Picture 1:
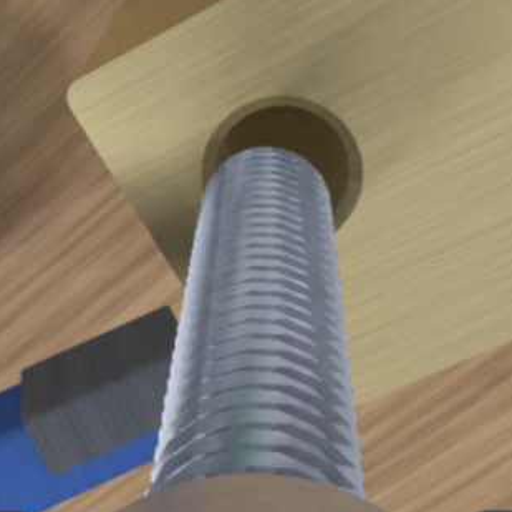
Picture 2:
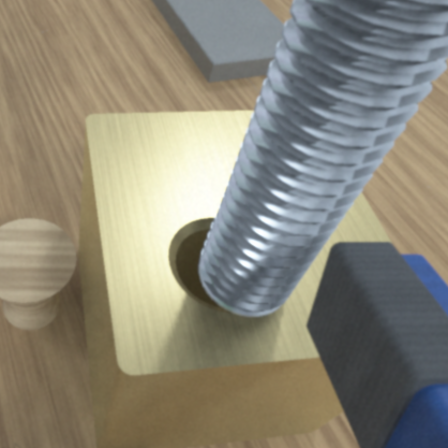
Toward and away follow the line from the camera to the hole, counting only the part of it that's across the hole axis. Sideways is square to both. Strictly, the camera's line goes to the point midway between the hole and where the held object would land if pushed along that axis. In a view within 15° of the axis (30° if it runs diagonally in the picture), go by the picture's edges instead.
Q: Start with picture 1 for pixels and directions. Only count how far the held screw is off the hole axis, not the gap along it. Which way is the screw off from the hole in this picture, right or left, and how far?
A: Left, 2.2 mm
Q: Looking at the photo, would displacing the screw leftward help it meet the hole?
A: No
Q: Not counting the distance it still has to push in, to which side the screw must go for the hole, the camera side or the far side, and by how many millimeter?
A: To the camera side, 4.8 mm.
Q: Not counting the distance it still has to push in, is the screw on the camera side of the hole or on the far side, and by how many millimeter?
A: On the far side, 4.8 mm.
